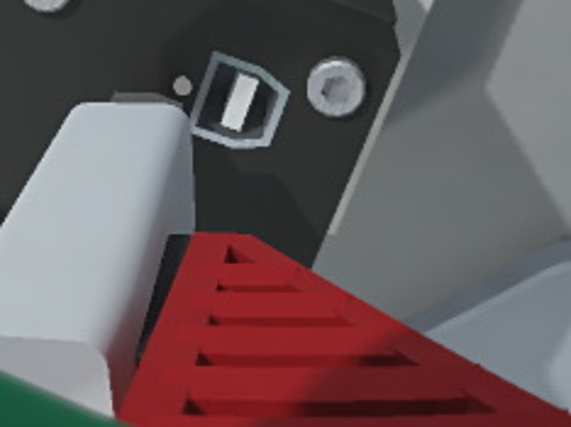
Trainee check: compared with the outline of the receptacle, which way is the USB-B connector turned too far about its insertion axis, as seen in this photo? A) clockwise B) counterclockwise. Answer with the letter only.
B
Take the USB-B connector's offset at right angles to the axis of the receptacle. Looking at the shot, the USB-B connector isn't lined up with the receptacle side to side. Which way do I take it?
Right
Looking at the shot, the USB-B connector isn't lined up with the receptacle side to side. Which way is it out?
Left
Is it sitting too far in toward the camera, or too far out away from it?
Too far out away from it
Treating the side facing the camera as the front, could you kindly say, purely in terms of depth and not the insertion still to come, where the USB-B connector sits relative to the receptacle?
Behind it
